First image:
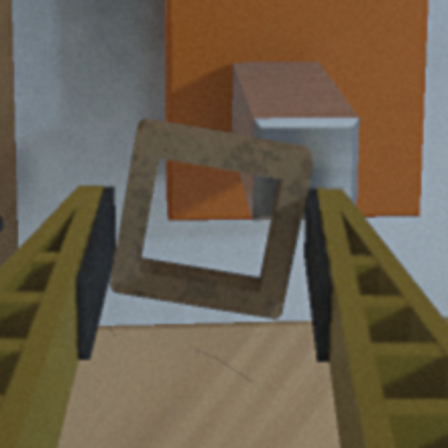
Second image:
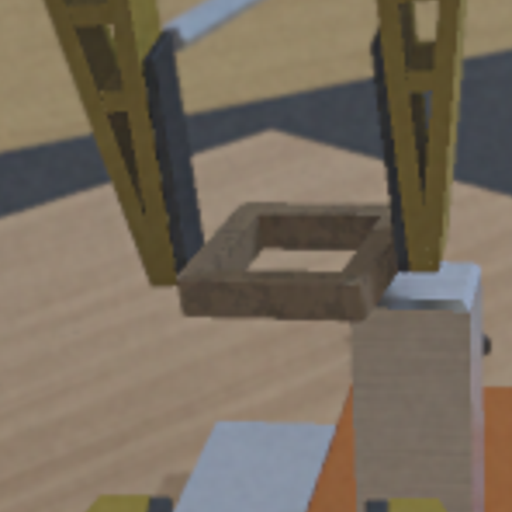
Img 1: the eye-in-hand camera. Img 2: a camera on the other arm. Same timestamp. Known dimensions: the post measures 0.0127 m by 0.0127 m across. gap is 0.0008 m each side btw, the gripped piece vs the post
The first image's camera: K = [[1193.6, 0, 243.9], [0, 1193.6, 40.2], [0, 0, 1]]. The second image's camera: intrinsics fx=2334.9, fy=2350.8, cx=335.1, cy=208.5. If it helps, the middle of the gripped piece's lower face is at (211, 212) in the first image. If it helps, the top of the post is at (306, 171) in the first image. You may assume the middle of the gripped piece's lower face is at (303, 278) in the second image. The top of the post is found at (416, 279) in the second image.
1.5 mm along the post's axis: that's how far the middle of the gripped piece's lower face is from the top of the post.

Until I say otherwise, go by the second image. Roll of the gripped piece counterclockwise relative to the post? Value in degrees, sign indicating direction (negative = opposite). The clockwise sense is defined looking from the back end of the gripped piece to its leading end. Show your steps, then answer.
Across its leading end, its midline runs from (213, 276) to (395, 280)
Matched to the post, that would run from (209, 283) to (398, 273)
So it's rolled about 10° clockwise
=> -10

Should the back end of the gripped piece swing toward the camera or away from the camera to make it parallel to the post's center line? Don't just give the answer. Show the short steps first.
If it were straight, the gripped piece would be seen about 69° from end-on
It's seen about 66° from end-on
Its back end leans 69 - 66 = 3° toward the camera, so its leading end points away from the camera
=> Away

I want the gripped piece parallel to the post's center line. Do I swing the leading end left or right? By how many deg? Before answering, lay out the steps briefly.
Leading end at (303, 278)
10 mm back along its center line: (291, 190)
If it were straight, that would be at (299, 188)
The difference has a component of 8.6 px left
At about 9.59 px/mm, that's 8.6 / 9.59 = 0.9 mm
Its back end leans asin(0.9 / 10) = 5° that way, so its leading end points right
=> 5° left

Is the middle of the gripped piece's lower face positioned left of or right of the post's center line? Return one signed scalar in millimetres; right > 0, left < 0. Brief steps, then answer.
Leading end at (303, 278), post at (416, 279)
Gap along the axis ≈ 1.5 mm
Pushed straight on, it lands at (303, 292)
Its miss has a component of 113.1 px left
Scale that way ≈ 9.39 px/mm
Offset = 113.1 / 9.39 = 12.0 mm
=> -12.0

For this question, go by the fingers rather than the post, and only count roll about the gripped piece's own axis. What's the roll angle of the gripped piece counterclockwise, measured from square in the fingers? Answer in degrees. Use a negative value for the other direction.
-10

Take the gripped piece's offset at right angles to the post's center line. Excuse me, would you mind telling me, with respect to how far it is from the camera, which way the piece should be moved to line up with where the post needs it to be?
Farther from the camera

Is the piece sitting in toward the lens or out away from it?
in

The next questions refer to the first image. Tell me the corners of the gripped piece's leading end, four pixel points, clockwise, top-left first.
(139, 116), (312, 146), (279, 304), (112, 276)

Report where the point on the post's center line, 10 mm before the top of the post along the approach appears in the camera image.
(318, 197)

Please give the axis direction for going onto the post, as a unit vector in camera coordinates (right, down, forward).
[-0.08, -0.18, 0.98]

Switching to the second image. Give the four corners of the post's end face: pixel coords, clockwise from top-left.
(373, 260), (472, 262), (462, 300), (358, 297)

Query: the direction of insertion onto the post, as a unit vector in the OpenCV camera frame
[0.03, 0.94, 0.33]

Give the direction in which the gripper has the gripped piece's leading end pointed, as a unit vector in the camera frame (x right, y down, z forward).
[0.12, 0.92, 0.38]

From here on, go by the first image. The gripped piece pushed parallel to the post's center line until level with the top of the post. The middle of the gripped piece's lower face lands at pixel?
(210, 208)

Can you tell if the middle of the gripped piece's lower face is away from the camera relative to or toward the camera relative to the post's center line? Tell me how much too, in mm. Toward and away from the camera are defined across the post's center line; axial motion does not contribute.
0.7 mm away

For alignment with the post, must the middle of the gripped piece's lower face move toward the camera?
Yes
